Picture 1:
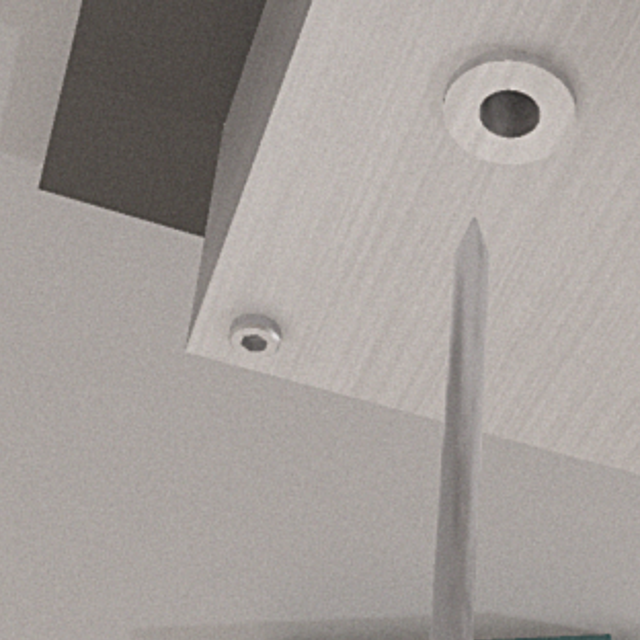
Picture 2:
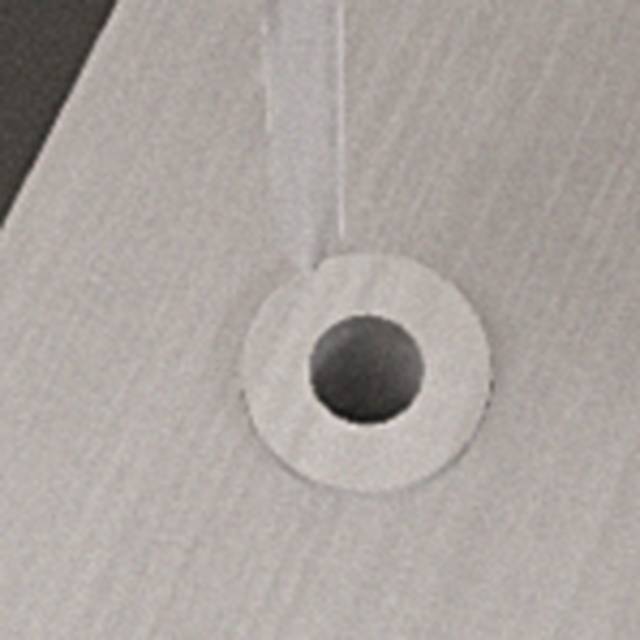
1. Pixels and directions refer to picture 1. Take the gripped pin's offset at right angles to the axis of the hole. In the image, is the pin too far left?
Yes
